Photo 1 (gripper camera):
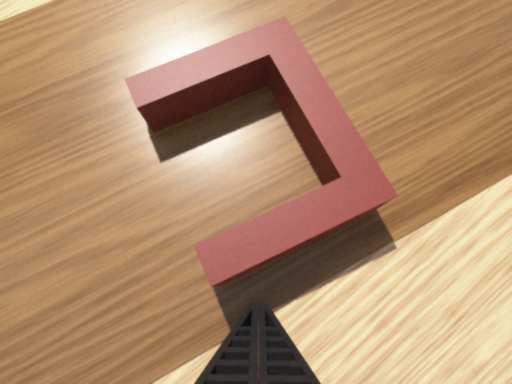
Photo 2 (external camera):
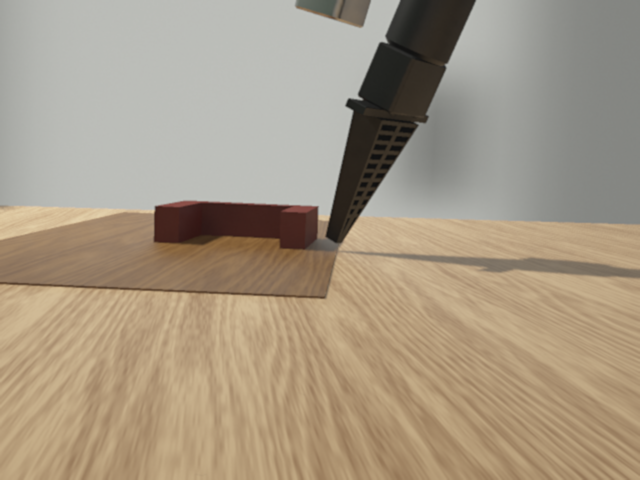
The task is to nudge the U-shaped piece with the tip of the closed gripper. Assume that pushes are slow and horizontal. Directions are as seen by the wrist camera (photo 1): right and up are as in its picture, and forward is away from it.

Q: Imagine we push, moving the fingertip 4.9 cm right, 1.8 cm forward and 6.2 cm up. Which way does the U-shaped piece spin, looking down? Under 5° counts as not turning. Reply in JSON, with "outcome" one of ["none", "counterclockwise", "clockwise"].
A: {"outcome": "counterclockwise"}
